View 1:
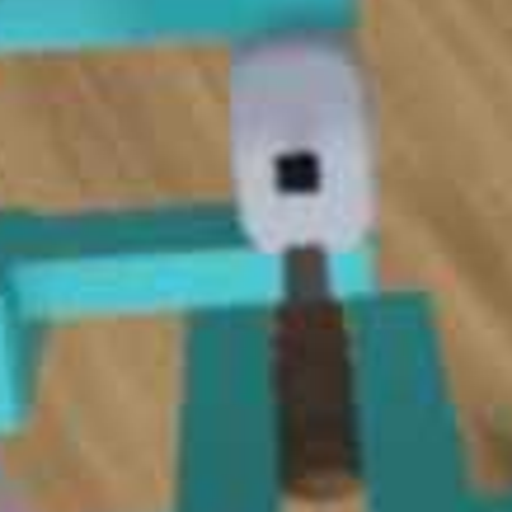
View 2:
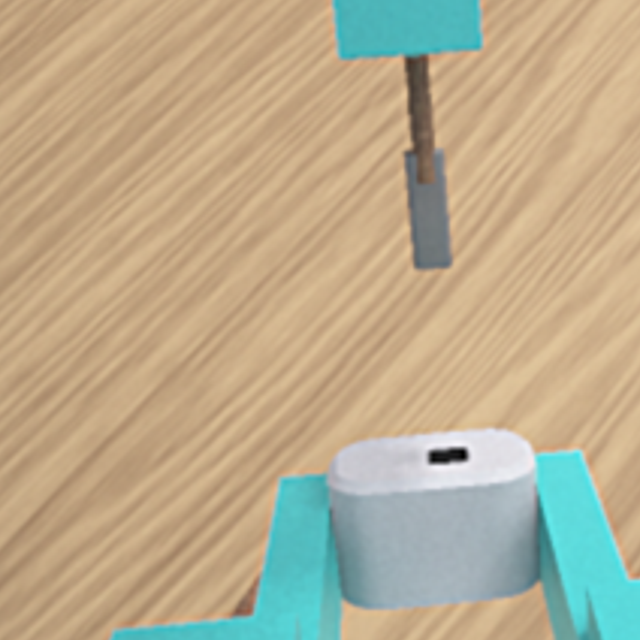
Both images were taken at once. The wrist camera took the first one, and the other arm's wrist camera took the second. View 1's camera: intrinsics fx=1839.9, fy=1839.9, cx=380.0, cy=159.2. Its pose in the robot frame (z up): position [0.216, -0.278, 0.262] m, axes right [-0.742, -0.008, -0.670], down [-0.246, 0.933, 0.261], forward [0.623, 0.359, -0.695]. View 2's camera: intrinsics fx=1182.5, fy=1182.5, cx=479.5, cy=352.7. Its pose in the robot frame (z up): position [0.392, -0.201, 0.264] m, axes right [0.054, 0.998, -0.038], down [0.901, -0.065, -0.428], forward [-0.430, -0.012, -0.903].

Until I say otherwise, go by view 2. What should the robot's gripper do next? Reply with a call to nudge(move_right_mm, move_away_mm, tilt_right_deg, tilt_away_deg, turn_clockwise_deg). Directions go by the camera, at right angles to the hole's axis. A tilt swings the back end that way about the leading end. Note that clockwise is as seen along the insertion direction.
nudge(0.0, 0.0, 0, 0, 0)
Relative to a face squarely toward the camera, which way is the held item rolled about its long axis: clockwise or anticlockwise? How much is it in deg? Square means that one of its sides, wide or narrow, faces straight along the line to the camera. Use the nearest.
Hard to tell from this view: somewhere between 29° clockwise and 7° anticlockwise. A closer look or another angle would help.
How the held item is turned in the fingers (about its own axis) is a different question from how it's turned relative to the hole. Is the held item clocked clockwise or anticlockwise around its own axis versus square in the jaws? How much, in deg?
0°
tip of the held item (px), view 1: (304, 263)
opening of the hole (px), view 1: (297, 173)
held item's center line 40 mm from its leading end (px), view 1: (322, 487)
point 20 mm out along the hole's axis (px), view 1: (303, 249)
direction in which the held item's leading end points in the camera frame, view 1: [-0.07, -0.36, 0.93]
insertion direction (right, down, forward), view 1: [-0.07, -0.36, 0.93]
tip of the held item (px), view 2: (432, 265)
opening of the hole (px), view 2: (448, 455)
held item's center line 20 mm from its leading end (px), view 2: (418, 82)
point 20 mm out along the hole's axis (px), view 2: (435, 292)
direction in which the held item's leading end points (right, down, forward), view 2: [0.07, 0.95, 0.32]
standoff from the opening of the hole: 23.2 mm
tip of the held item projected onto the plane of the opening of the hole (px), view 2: (448, 455)
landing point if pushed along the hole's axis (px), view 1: (297, 173)
